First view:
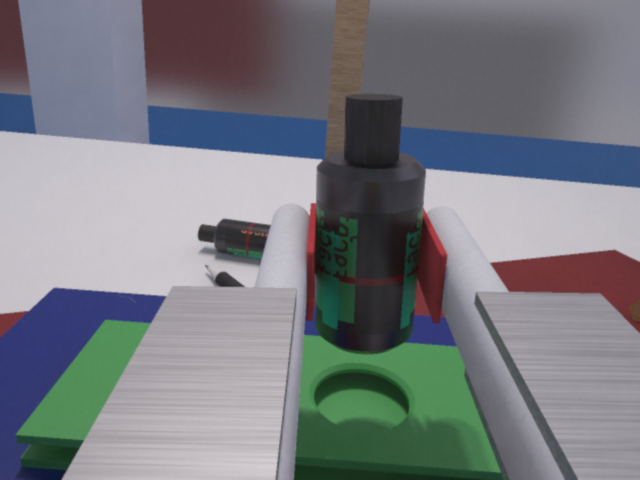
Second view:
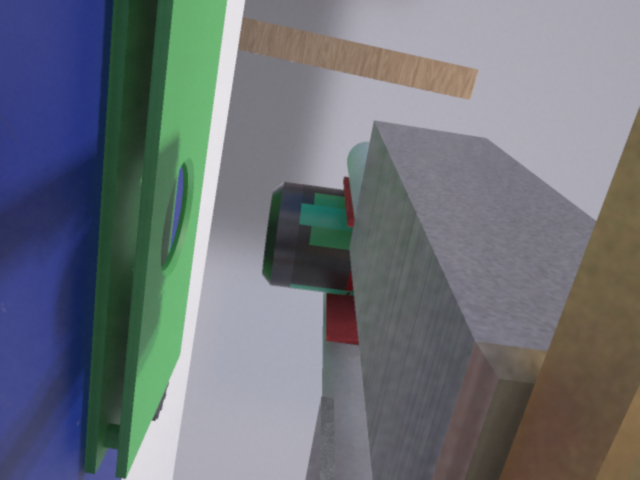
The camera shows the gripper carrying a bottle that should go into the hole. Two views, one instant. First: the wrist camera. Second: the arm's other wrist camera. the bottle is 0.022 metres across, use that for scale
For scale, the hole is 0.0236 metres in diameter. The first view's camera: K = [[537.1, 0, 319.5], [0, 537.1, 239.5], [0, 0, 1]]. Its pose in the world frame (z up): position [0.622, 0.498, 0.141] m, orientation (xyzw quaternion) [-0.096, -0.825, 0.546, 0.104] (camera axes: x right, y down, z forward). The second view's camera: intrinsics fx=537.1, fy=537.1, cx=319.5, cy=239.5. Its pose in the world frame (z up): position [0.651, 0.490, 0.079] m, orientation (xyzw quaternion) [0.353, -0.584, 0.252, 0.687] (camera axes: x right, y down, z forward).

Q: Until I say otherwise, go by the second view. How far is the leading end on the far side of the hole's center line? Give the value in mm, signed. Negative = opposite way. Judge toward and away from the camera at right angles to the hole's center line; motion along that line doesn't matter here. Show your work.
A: The second view: leading end at [267, 232], hole at [178, 217]
The first view: leading end at [363, 332], hole at [362, 394]
Let g be the gap along the axis, d the offset away from the second view's camera, and s the offset downward in the second view
s ≈ -0.6 mm
In the second view it looks 18.3 mm out along the axis: 0.98 g + 0.19 d = 18.3
In the first view it looks 13.4 mm out along the axis: 0.79 g + 0.59 d - 0.16 s = 13.4
Solving: g = 19.3 mm, d = -3.3 mm
So: -3.3
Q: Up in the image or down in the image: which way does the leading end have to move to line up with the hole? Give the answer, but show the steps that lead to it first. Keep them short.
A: Leading end at [267, 232], hole at [178, 217]
Gap along the axis ≈ 19.2 mm
Pushed straight in, it lands at [176, 214]
Its miss has a component of 2.9 px up in the image
Scale that way ≈ 4.76 px/mm
Offset = 2.9 / 4.76 = 0.6 mm
So: Down
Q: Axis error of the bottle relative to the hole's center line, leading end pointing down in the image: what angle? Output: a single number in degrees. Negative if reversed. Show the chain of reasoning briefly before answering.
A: Leading end at [267, 232]
10 mm back along its center line: [314, 238]
If it were straight, that would be at [314, 241]
The difference has a component of 2.8 px up in the image
At about 4.73 px/mm, that's 2.8 / 4.73 = 0.6 mm
Its back end leans asin(0.6 / 10) = 3° that way, so its leading end points down in the image
So: 3
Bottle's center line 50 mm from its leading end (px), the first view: [373, 107]
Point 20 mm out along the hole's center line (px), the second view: [271, 235]
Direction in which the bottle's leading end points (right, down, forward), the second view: [-0.99, -0.13, -0.07]
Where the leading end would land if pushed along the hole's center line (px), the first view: [355, 400]
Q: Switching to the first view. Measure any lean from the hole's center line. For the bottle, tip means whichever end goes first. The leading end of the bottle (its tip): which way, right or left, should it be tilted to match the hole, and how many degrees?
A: Left, 3°
